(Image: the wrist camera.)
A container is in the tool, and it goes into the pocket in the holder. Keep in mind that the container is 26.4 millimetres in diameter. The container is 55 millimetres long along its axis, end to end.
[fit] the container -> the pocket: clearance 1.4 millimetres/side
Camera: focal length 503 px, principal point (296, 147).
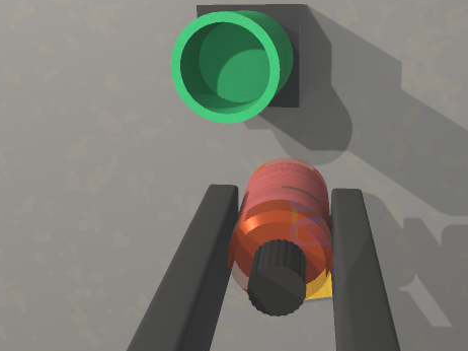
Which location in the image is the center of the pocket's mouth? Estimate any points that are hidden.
(224, 69)
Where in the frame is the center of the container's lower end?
(287, 193)
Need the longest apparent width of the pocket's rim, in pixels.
93 px
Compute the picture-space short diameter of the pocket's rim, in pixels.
88 px
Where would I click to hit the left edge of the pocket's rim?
(180, 68)
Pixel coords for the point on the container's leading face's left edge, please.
(253, 193)
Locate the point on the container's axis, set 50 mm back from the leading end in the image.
(277, 279)
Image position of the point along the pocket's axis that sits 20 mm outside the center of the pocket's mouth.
(207, 77)
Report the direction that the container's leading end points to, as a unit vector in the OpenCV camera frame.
[0.03, -0.31, 0.95]
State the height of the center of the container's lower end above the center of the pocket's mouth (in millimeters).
5.1 mm
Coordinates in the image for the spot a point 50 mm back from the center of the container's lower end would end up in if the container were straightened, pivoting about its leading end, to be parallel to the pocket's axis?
(262, 270)
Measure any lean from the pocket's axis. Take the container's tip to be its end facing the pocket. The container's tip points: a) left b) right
a
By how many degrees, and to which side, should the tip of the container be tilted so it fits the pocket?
4° to the right
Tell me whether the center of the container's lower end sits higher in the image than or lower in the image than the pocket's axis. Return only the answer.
lower
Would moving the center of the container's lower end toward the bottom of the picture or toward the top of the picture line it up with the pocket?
up
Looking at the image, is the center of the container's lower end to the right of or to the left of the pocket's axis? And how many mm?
right, 20.5 mm
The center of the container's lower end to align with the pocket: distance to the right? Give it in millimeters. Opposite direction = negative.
-20.5
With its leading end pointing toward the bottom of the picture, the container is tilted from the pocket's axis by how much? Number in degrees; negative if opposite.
-3
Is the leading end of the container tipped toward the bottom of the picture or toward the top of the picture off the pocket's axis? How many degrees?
up, 3°
